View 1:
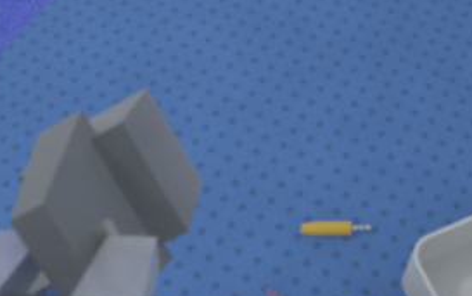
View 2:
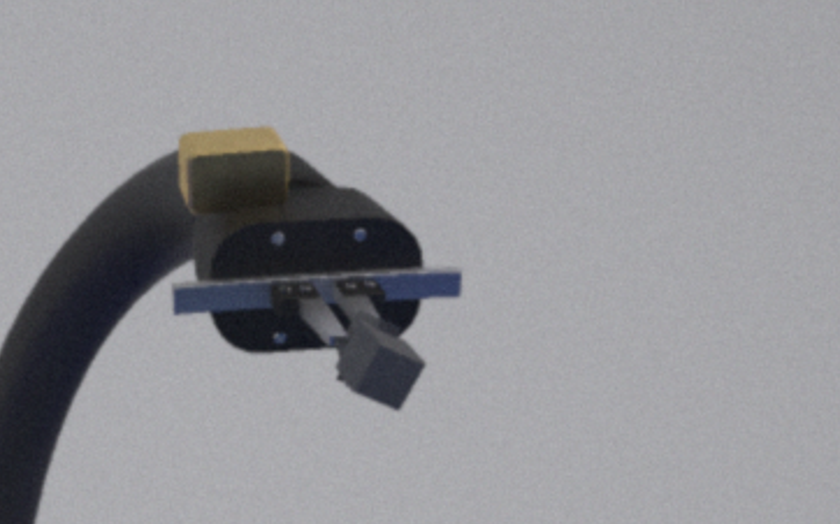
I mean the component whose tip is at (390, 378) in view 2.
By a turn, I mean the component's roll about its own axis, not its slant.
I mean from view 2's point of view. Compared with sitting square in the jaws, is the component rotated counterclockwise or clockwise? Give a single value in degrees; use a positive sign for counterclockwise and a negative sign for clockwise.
-28
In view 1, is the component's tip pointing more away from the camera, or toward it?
Away
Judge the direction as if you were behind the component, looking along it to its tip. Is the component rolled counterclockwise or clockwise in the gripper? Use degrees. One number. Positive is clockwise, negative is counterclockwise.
-28
